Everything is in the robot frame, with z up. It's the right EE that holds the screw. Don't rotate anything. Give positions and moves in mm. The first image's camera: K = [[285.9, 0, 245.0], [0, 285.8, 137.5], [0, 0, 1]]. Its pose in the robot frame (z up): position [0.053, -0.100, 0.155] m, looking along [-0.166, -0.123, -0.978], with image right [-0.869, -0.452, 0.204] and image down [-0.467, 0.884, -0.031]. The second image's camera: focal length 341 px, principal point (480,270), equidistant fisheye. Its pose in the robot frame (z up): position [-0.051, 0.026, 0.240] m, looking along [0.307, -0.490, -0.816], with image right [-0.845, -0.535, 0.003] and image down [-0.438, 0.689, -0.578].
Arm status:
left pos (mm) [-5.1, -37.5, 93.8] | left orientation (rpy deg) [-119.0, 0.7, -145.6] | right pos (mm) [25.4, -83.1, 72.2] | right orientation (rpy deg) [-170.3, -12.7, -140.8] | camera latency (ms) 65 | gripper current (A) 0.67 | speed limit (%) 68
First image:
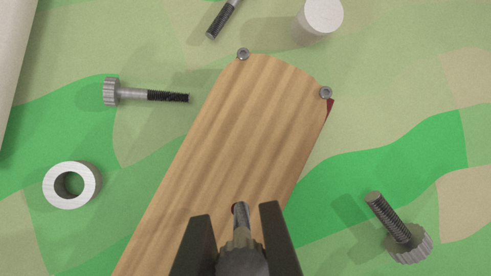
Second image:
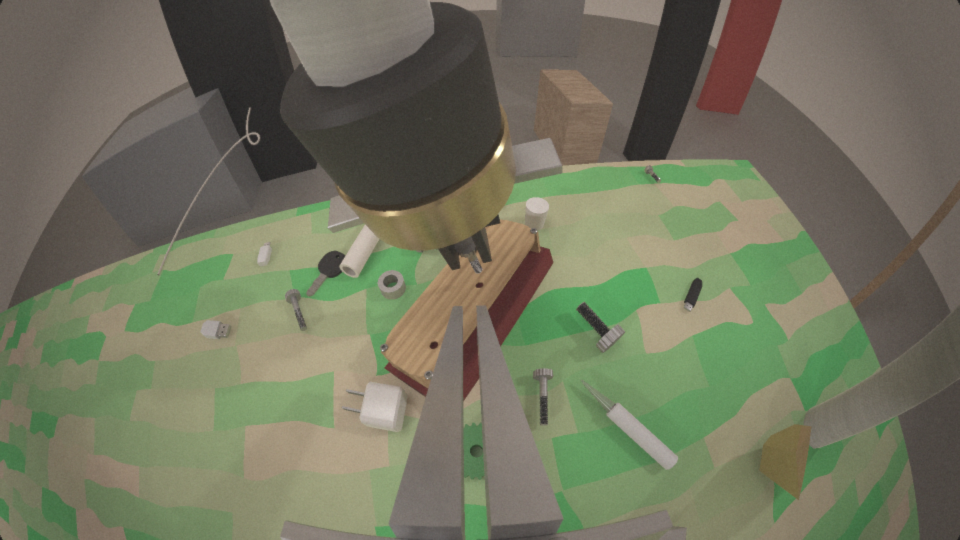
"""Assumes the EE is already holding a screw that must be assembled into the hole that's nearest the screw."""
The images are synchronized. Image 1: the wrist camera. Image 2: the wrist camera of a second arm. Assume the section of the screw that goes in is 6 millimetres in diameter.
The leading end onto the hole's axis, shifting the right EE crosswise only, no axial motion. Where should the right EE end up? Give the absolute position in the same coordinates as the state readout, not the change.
[26.3, -80.4, 72.0]
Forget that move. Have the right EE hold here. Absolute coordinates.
[25.4, -83.1, 72.2]
